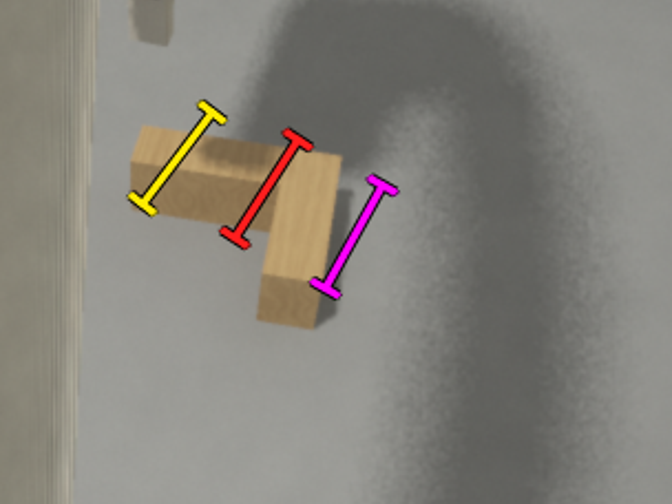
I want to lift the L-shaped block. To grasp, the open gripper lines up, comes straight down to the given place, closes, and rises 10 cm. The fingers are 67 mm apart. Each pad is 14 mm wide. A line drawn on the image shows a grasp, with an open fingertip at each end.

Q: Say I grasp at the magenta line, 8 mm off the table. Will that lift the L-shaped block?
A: No
